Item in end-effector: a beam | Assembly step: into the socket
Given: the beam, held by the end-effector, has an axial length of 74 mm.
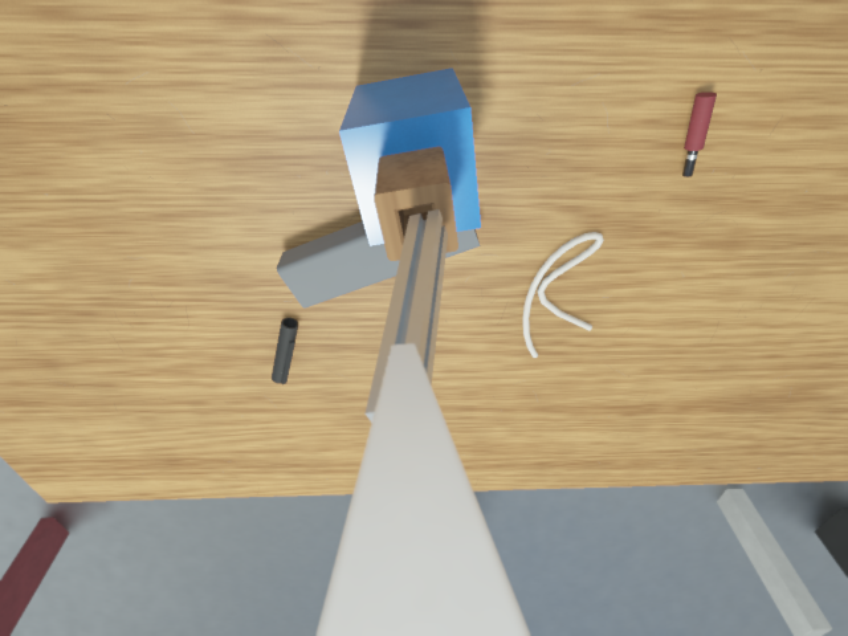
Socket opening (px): (417, 224)
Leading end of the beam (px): (429, 225)
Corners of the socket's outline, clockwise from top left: (397, 211), (431, 206), (436, 236), (404, 241)
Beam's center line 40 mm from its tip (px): (414, 312)
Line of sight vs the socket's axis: 27°
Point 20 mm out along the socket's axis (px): (419, 255)
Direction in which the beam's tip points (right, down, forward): [0.10, -0.71, 0.69]
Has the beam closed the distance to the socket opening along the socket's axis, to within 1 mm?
No
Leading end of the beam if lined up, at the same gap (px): (418, 229)
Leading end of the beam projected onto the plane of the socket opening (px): (428, 219)
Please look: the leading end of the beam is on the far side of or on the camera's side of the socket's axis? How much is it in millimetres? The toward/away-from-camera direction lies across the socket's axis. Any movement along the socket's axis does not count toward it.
Camera's side, 1.3 mm
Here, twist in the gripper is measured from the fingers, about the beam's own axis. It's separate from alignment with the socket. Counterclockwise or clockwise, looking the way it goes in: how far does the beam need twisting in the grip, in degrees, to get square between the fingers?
clockwise, 17 degrees
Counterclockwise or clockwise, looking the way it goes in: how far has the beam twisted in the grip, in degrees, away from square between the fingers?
counterclockwise, 17 degrees
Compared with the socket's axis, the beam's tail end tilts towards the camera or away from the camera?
Away
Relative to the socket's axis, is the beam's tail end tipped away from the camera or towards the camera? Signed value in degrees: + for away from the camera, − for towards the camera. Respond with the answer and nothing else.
6
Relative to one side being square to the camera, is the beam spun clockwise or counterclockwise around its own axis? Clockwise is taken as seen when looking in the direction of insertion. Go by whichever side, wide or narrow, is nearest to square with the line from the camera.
Counterclockwise
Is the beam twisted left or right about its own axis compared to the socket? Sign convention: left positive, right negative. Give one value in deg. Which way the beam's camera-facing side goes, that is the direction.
9
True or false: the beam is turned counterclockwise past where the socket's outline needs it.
True
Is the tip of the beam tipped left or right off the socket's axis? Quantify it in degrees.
Right, 8°
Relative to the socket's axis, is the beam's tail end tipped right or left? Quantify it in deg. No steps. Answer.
Left, 8°
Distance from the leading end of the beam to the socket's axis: 3.9 mm
